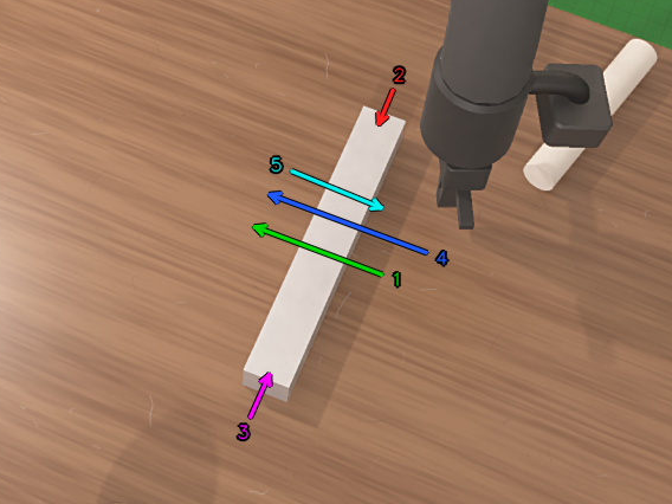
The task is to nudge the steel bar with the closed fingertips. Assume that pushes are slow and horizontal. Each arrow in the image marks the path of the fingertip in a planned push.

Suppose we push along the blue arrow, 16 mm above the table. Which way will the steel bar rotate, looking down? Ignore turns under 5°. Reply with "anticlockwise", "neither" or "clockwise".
anticlockwise

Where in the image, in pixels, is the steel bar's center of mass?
[326, 248]

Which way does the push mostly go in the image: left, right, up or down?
left

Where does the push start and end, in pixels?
From [426, 252] to [270, 194]
